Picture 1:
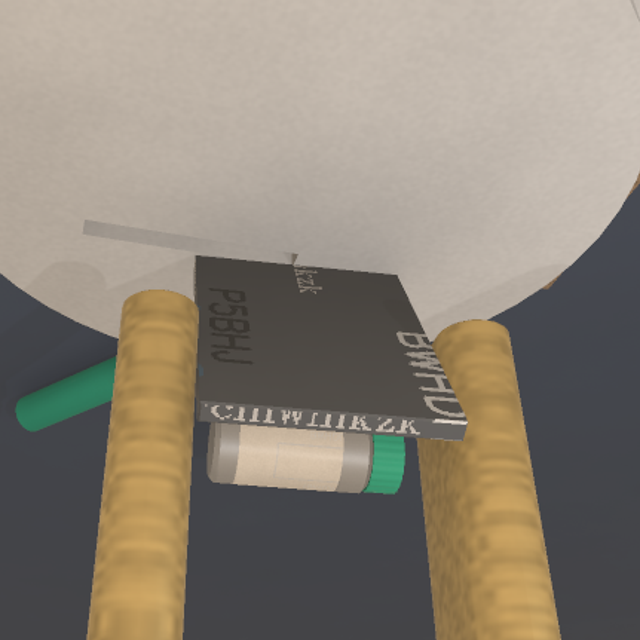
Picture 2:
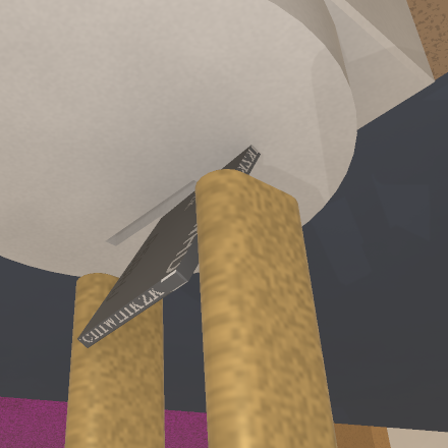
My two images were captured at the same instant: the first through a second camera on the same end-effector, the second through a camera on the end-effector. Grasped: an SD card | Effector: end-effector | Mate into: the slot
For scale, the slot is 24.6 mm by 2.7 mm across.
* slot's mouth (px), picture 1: [191, 244]
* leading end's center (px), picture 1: [296, 272]
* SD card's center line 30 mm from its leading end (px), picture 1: [331, 410]
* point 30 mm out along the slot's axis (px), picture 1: [177, 488]
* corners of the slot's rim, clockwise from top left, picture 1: [84, 219], [298, 254], [292, 267], [82, 234]
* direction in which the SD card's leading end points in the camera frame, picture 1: [-0.07, -0.45, 0.89]
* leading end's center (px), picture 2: [207, 187]
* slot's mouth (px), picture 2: [151, 215]
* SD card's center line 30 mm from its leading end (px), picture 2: [133, 303]
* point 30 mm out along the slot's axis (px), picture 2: [152, 374]
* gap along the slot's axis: 0.6 mm
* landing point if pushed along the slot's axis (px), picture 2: [207, 185]
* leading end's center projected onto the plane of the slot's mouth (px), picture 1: [296, 268]
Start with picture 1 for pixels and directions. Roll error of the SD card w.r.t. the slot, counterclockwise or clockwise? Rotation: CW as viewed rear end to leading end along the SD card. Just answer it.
counterclockwise
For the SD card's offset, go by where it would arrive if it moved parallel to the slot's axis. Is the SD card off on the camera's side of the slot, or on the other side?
the other side
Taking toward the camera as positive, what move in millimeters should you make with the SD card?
4.2 mm
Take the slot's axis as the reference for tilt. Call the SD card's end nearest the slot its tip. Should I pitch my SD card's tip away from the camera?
No.
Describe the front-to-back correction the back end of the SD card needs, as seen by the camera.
Leaning away from the camera
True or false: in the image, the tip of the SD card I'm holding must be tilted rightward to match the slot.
True
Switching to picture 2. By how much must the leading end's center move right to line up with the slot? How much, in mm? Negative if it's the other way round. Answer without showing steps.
-9.8
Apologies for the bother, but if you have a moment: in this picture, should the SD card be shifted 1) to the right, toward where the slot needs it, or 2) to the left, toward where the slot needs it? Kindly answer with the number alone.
2
